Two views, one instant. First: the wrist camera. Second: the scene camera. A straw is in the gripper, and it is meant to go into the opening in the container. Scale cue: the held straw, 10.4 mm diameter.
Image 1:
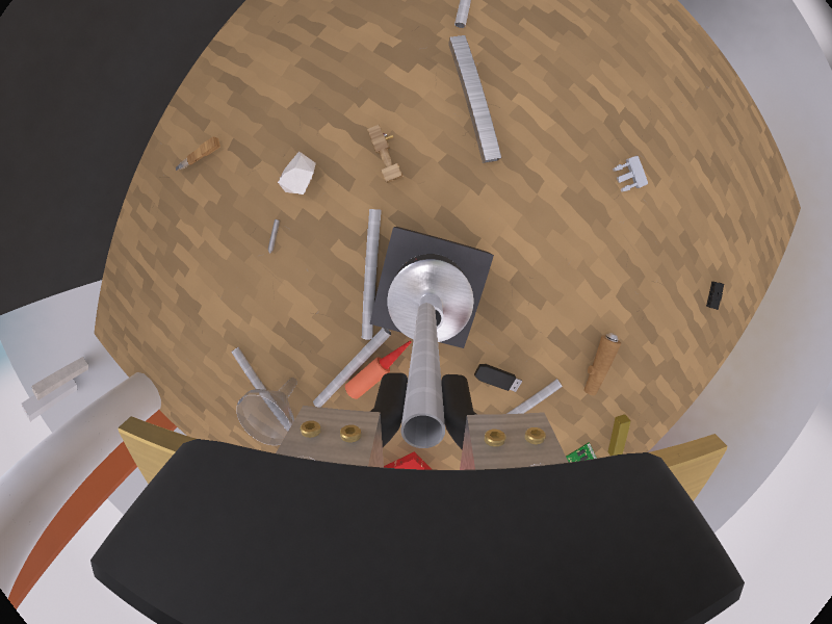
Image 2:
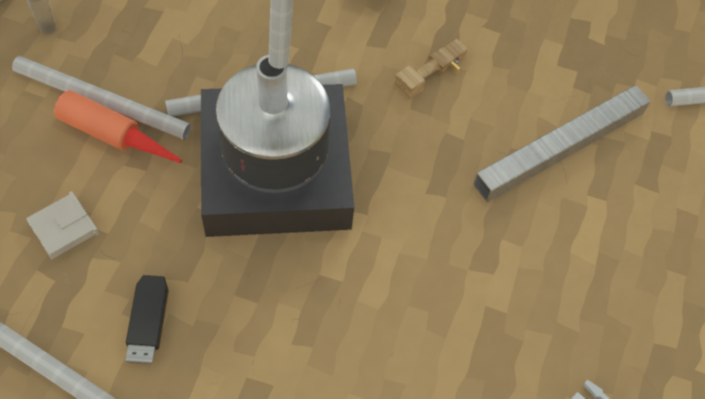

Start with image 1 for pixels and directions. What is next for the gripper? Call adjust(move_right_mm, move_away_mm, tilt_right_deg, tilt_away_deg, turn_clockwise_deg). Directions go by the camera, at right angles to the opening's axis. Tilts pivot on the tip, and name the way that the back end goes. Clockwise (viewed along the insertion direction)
adjust(2.6, 4.5, 0, 3, 0)
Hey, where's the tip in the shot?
(426, 311)
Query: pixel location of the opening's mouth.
(430, 318)
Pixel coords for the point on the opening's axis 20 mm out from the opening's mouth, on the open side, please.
(430, 329)
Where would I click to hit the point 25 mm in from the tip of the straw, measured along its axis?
(426, 322)
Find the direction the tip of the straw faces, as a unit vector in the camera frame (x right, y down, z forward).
[0.03, -0.21, 0.98]
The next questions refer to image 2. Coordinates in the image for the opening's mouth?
(271, 66)
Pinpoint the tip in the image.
(278, 60)
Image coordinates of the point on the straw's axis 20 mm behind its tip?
(280, 34)
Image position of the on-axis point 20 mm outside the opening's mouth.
(270, 41)
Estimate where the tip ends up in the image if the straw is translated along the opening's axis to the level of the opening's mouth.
(278, 60)
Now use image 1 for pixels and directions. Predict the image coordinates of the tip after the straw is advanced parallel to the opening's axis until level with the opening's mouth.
(426, 311)
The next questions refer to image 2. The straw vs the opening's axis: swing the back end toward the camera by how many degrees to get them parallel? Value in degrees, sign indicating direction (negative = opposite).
1
